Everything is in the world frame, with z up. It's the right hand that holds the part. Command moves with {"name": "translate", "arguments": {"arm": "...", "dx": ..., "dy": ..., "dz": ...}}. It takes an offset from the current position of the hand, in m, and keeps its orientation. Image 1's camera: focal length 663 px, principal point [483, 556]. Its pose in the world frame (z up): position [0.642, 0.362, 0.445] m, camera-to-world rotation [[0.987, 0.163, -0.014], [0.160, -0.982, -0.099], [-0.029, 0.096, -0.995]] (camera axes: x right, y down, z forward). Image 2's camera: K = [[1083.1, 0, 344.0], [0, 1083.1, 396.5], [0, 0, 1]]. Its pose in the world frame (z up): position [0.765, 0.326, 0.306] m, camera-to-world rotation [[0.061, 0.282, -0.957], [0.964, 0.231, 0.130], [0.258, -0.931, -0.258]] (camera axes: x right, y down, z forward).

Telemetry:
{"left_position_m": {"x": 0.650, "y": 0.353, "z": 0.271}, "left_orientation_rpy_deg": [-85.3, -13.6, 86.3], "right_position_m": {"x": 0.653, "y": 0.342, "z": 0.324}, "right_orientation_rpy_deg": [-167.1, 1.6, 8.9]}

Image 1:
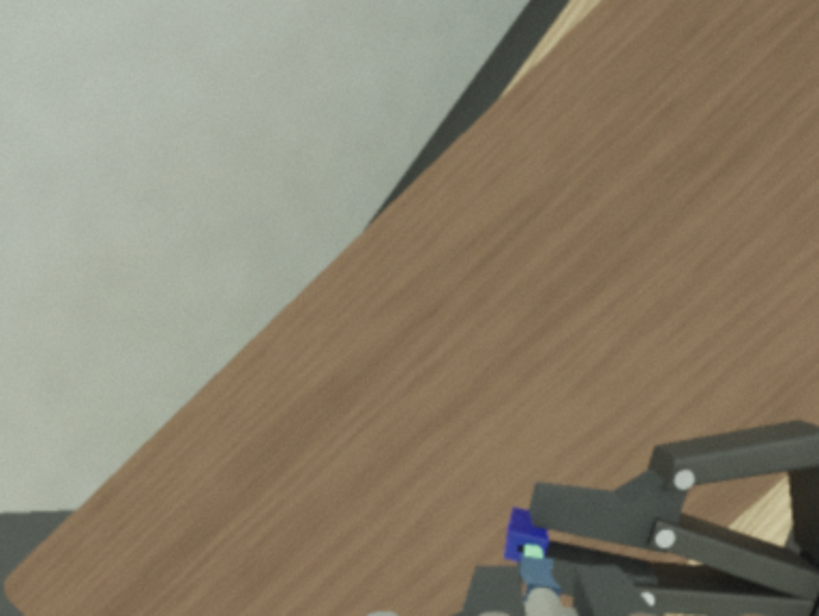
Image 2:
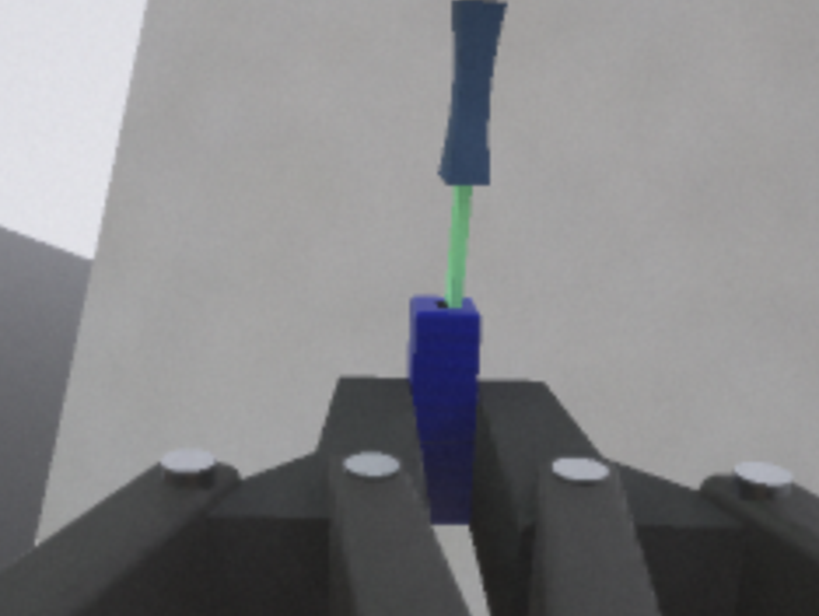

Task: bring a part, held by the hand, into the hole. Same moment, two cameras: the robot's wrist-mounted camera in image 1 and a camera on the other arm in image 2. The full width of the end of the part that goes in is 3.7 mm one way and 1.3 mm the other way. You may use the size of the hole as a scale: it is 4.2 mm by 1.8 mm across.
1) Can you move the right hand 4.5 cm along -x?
{"name": "translate", "arguments": {"arm": "right", "dx": -0.045, "dy": 0.000, "dz": 0.000}}
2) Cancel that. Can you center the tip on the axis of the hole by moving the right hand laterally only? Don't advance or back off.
{"name": "translate", "arguments": {"arm": "right", "dx": -0.001, "dy": -0.001, "dz": 0.000}}
